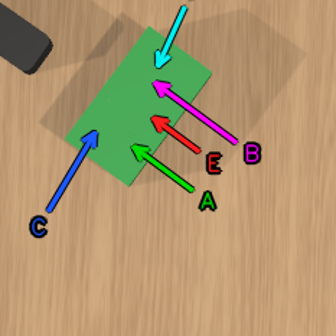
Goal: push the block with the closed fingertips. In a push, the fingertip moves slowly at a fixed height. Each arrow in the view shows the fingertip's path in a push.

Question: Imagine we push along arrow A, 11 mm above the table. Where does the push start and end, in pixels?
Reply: From (191, 189) to (134, 147)

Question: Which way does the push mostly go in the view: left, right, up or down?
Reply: left

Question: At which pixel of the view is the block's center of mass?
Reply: (139, 107)

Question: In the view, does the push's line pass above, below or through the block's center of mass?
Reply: Below it

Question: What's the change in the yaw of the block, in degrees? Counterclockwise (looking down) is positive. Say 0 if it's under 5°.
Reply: -23
